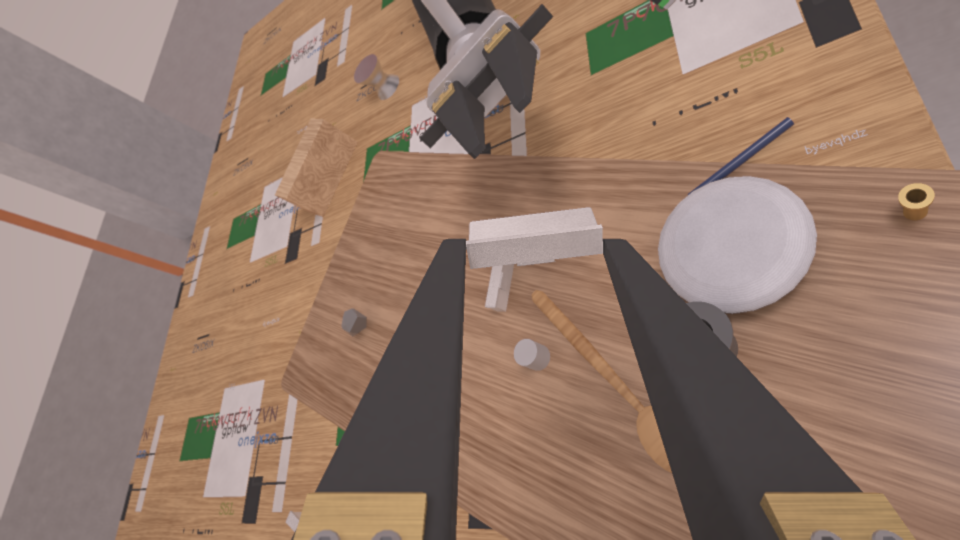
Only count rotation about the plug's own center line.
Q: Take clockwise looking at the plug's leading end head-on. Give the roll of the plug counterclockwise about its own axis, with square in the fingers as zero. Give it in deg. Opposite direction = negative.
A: -8
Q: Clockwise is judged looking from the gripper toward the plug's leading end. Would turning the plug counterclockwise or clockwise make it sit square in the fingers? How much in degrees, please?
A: Clockwise, 8°
